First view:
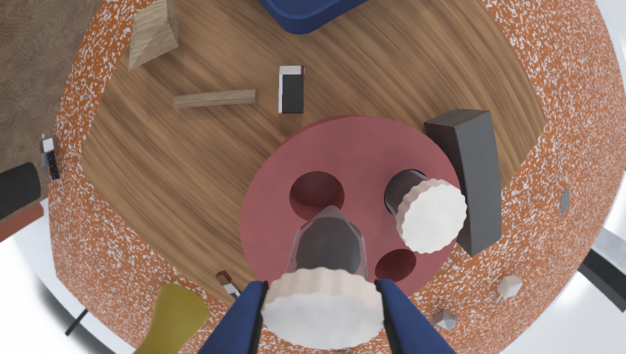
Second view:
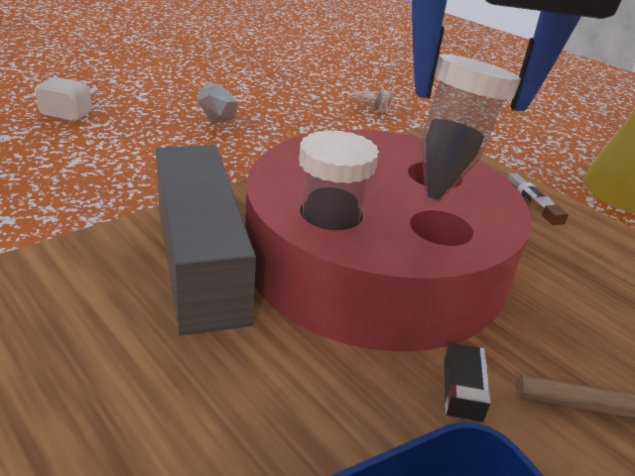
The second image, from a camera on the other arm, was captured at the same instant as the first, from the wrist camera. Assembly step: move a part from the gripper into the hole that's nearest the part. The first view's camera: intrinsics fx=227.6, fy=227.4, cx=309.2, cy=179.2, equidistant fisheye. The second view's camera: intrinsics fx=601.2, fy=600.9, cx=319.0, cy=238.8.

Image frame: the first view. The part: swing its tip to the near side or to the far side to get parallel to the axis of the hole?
Far side
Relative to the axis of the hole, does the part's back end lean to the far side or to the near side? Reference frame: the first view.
Far side
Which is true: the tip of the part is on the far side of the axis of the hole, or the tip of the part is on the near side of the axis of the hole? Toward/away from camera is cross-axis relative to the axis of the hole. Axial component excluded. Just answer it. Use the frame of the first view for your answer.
Far side
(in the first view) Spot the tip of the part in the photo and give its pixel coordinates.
(331, 211)
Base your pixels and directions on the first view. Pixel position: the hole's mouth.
(317, 197)
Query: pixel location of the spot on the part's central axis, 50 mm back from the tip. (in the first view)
(324, 293)
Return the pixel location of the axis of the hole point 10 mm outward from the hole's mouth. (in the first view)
(317, 205)
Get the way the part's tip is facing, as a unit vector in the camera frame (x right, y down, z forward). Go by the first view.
[0.12, -0.42, 0.90]
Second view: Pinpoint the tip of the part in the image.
(433, 198)
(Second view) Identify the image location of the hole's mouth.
(441, 227)
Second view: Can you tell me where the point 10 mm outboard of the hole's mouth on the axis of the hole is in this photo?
(446, 209)
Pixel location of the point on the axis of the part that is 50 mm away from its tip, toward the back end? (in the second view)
(469, 95)
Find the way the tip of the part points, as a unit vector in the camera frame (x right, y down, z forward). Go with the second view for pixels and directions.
[-0.23, 0.86, 0.45]
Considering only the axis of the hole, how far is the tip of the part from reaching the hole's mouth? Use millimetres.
14 mm
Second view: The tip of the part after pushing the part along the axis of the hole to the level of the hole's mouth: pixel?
(427, 223)
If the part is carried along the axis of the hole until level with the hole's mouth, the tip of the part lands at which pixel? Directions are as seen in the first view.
(329, 200)
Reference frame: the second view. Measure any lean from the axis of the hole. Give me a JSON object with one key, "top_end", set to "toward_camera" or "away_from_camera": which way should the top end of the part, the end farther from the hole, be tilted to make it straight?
{"top_end": "toward_camera"}
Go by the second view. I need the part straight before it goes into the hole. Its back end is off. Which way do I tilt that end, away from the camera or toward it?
Toward the camera.
